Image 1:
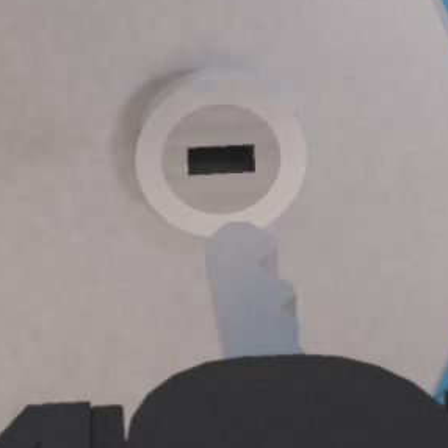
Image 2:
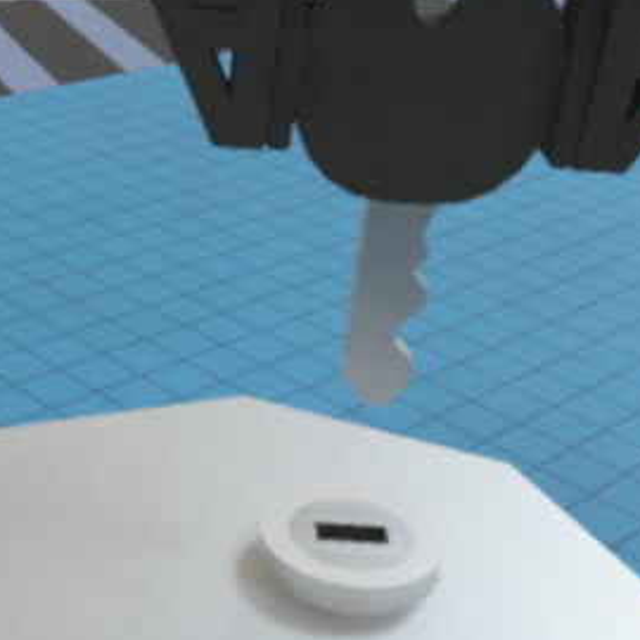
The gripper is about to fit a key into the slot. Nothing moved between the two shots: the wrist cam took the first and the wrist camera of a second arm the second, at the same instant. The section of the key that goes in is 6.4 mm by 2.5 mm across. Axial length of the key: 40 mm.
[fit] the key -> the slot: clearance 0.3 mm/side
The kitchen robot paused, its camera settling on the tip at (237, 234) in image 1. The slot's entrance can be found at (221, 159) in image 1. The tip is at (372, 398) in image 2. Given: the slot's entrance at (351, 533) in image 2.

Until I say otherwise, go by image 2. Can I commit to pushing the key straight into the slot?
Yes. It's lined up and straight, so guide it straight in.
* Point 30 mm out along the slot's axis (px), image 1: (265, 336)
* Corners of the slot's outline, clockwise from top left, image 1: (186, 147), (254, 143), (255, 172), (188, 175)
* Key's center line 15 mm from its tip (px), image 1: (262, 337)
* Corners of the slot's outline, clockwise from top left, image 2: (314, 522), (385, 526), (389, 545), (317, 540)
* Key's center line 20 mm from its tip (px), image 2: (405, 191)
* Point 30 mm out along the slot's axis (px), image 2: (398, 245)
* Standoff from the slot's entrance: 14.9 mm
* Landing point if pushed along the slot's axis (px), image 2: (350, 534)
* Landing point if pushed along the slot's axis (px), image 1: (219, 160)
